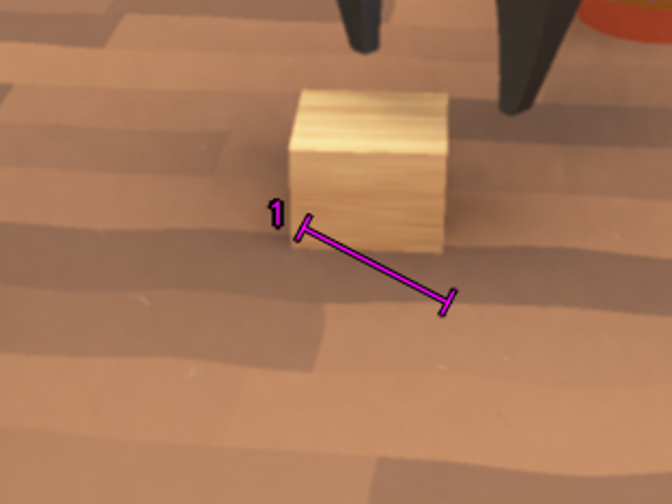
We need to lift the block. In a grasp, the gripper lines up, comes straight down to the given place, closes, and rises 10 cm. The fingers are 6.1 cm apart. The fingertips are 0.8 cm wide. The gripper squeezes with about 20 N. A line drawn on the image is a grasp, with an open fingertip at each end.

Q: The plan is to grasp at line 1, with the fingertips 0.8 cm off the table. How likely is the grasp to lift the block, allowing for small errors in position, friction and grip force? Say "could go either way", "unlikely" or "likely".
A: unlikely
